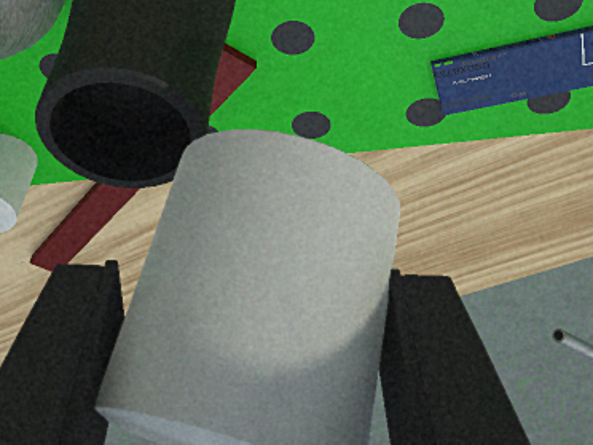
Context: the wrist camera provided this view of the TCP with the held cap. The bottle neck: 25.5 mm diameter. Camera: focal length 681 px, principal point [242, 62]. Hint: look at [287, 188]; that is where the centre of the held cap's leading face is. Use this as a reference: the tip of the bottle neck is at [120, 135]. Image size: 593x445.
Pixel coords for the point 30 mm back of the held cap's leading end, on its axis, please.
[227, 435]
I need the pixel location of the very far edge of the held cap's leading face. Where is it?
[276, 228]
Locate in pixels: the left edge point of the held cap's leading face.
[182, 157]
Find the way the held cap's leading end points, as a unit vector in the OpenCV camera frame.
[0.25, -0.79, 0.56]
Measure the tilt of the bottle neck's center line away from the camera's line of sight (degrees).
48°
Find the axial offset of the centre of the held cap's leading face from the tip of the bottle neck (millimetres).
10.3 mm
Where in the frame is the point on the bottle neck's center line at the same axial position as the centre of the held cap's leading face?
[106, 190]
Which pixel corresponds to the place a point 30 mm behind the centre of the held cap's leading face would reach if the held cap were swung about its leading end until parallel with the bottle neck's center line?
[286, 426]
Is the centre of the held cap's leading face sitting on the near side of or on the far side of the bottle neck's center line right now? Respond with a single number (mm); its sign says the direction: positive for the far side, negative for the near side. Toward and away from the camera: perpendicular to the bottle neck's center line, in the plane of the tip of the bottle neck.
-5.1
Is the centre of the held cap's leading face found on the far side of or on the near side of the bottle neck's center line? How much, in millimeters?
Near side, 5.1 mm
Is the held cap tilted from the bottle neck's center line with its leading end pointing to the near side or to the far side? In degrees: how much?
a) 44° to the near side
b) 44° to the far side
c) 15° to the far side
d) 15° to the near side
d
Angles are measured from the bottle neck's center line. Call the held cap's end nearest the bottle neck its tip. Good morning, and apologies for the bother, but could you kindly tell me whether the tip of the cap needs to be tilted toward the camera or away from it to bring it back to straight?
Away
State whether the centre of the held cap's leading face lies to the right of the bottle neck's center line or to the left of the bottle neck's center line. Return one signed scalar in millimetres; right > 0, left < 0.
24.2
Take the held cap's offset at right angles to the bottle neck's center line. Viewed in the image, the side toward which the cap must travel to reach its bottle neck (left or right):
Left
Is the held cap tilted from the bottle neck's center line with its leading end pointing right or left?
Right
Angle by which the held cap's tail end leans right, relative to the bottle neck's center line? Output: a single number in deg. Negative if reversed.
-10
